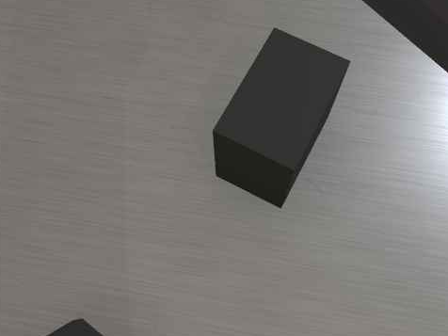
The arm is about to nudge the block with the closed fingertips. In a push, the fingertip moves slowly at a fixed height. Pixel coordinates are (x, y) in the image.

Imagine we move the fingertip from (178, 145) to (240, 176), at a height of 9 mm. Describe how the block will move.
It slides, and turns counterclockwise by about 35° (seen from above).
